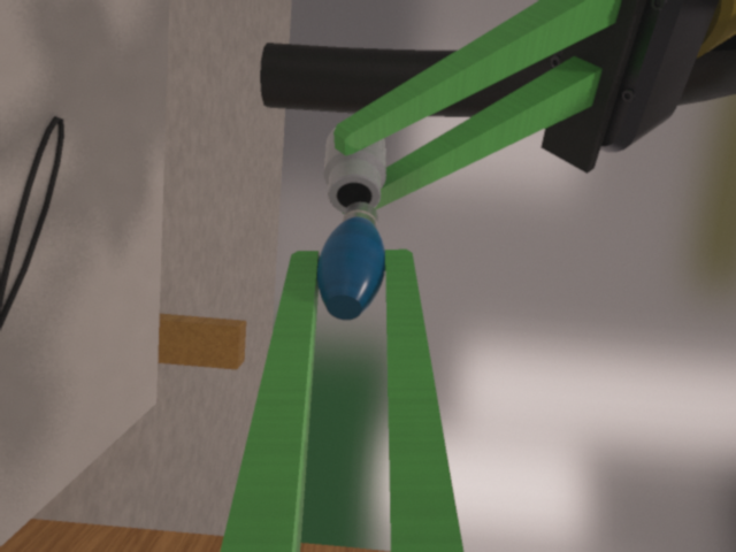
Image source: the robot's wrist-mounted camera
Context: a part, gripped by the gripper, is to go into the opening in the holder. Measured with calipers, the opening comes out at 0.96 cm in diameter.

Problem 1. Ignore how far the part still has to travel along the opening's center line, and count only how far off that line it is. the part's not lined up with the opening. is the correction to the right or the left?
to the left
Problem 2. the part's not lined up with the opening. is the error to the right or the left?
to the right
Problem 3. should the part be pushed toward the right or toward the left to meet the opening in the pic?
toward the left
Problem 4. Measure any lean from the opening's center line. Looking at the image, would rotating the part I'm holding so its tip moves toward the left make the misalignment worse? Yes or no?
No
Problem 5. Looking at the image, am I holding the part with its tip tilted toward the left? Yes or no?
No
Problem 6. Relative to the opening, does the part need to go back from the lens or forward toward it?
Forward toward the lens, 0.9 mm.
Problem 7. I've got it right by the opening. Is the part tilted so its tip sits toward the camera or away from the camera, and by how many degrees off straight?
Tip away from the camera, 4.6°
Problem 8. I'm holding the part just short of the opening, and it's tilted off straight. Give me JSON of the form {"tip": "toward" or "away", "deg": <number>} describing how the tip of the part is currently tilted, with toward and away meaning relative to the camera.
{"tip": "away", "deg": 4.6}
